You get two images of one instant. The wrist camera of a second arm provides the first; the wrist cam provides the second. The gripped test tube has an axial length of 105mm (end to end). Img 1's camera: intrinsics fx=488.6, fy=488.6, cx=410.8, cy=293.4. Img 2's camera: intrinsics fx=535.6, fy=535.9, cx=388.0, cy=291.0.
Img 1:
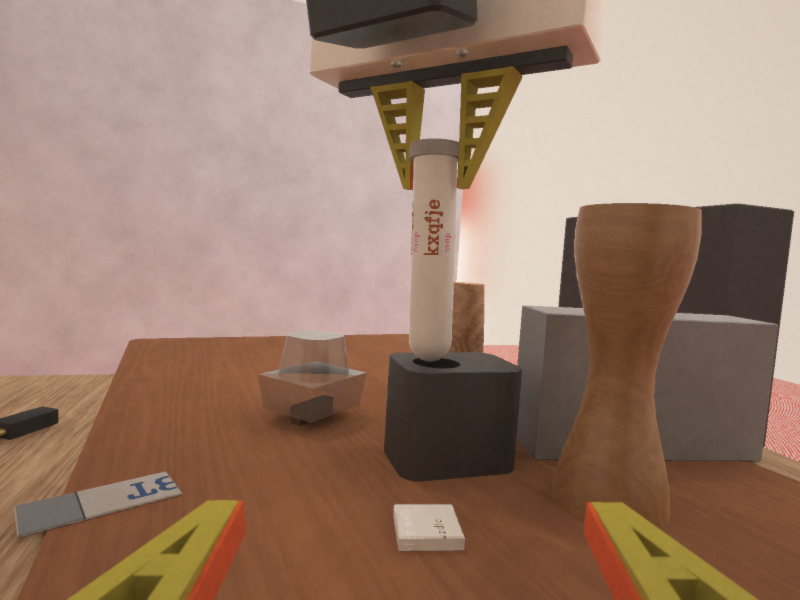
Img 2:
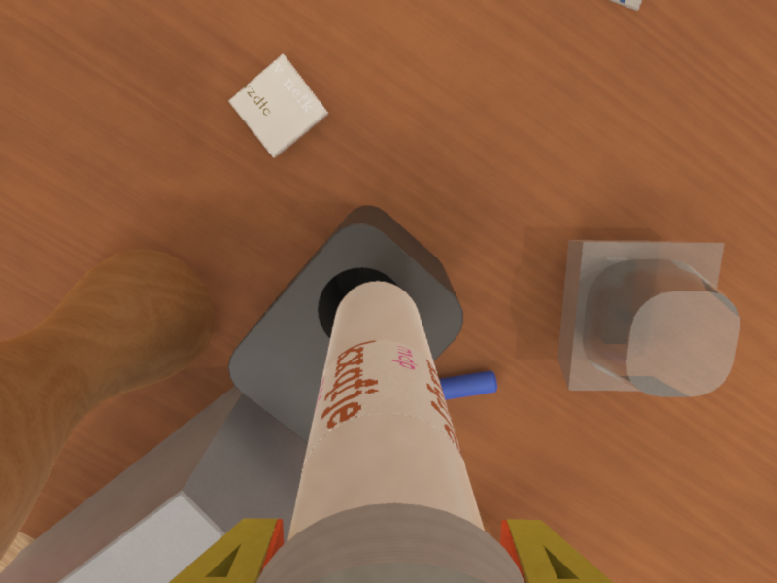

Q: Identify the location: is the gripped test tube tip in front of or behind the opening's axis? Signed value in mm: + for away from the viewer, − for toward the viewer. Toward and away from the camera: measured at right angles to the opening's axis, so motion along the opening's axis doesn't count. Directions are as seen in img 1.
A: 2.1

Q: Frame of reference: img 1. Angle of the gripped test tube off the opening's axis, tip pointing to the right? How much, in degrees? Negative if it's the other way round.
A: 2

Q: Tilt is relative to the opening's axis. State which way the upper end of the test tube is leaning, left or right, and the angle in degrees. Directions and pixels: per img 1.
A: Left, 2 degrees

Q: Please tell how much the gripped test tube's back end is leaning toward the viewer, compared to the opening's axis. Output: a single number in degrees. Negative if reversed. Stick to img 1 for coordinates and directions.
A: -1

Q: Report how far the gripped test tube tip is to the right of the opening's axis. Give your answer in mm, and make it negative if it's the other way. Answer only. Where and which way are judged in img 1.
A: -3.5

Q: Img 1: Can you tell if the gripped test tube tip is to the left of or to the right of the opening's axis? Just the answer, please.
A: left
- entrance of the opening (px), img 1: (436, 362)
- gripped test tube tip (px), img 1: (429, 360)
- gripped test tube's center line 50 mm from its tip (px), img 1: (432, 259)
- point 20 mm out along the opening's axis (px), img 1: (439, 322)
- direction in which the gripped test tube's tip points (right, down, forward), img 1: [-0.03, 1.00, 0.06]
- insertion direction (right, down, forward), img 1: [-0.06, 0.99, 0.08]
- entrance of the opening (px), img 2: (361, 310)
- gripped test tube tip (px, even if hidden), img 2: (376, 311)
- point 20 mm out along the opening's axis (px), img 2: (357, 335)
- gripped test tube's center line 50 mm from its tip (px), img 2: (380, 393)
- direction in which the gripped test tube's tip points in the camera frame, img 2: [-0.03, -0.25, 0.97]
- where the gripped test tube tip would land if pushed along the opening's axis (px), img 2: (376, 311)
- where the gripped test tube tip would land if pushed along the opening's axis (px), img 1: (429, 361)
